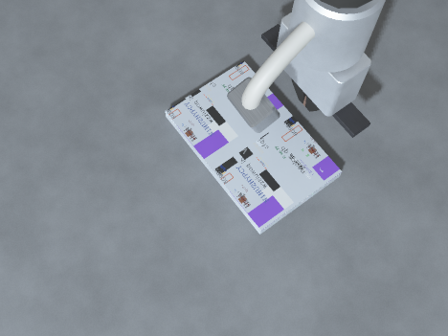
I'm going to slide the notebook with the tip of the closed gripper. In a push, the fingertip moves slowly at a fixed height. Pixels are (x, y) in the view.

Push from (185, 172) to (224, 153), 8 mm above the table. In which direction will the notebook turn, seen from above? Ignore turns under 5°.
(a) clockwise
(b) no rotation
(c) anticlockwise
b

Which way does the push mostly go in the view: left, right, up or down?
right
